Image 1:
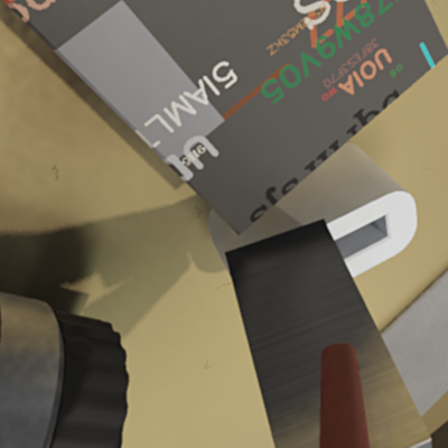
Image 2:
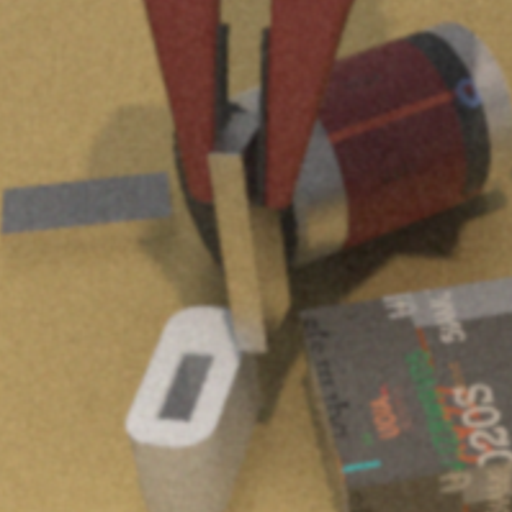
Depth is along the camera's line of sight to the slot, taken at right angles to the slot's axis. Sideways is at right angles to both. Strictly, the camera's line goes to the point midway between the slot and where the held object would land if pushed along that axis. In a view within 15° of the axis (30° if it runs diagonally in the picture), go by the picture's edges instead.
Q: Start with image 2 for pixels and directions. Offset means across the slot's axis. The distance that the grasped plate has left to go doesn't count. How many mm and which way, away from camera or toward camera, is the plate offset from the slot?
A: 11 mm away from the camera.
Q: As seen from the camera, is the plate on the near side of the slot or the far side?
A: far
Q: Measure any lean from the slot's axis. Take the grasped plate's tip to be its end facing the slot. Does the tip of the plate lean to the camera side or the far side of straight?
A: It leans to the camera side, by 10°.
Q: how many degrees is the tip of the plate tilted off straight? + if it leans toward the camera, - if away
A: +10°
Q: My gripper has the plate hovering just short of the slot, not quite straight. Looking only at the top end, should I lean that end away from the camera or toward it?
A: Toward the camera.
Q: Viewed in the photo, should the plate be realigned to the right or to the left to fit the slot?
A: Left
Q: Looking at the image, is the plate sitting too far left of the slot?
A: No
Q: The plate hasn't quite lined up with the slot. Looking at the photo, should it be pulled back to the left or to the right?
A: It should be pulled back to the left.
